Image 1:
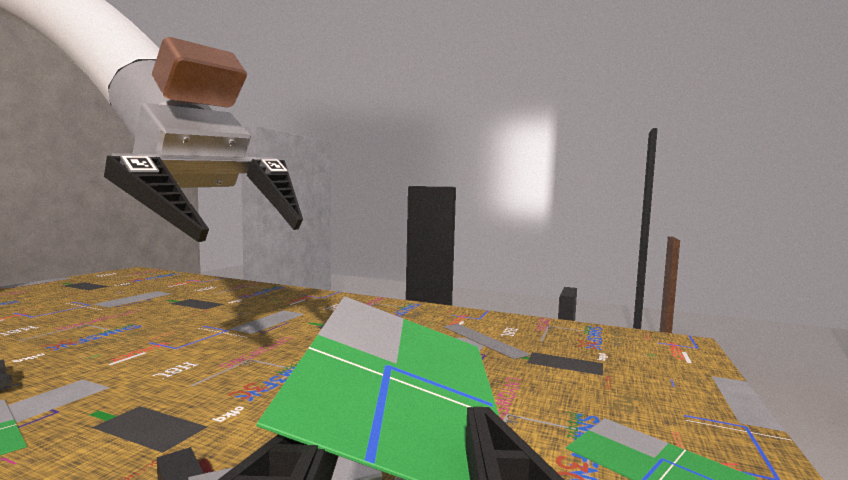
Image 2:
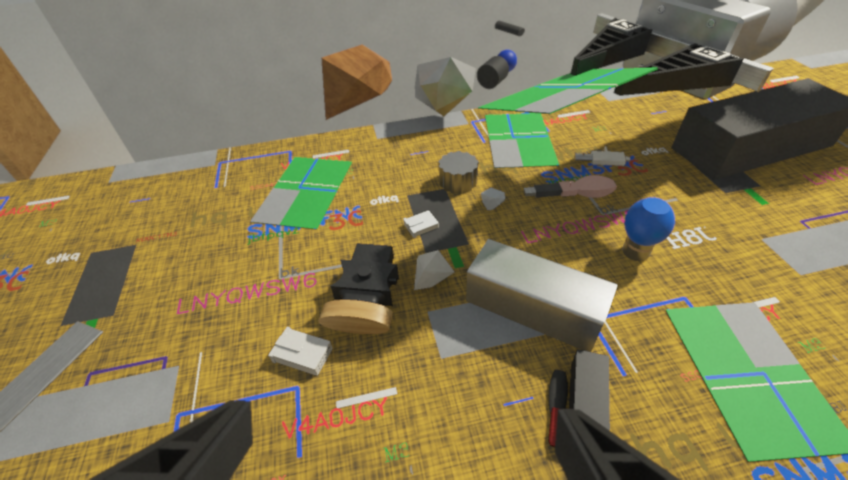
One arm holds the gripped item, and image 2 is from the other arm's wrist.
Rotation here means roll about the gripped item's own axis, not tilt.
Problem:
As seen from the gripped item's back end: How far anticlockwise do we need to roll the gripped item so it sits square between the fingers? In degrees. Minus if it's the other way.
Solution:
20
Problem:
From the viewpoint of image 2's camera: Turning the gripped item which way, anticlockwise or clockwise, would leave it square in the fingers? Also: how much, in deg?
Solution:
20° clockwise
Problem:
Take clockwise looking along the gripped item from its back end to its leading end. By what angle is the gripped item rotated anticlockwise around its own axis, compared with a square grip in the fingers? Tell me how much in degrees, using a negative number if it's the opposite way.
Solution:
-20
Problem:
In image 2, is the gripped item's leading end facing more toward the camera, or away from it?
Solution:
toward
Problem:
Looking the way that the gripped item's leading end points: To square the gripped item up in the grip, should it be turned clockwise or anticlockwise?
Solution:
anticlockwise
